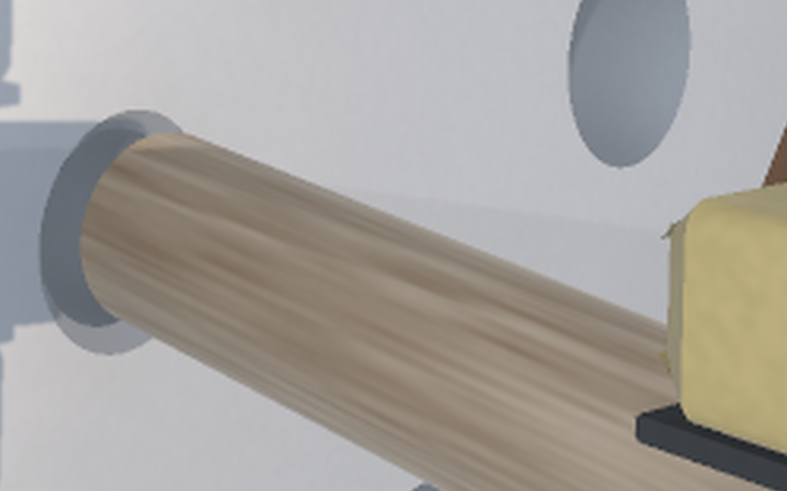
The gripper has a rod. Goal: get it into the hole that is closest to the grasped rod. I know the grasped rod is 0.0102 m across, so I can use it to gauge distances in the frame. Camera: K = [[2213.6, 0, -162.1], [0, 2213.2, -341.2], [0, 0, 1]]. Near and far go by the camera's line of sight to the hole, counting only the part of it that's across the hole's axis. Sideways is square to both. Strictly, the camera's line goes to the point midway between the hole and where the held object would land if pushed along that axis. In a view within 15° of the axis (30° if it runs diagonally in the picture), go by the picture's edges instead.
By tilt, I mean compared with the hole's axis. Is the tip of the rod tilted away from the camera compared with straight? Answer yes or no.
yes
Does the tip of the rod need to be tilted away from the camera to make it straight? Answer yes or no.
no
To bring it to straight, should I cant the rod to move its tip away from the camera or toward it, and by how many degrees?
Tip toward the camera, 7°
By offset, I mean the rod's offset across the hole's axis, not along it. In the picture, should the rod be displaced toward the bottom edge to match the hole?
Yes
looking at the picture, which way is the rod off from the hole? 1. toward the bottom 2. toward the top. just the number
2
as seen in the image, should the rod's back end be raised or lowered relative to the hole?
it should be raised.
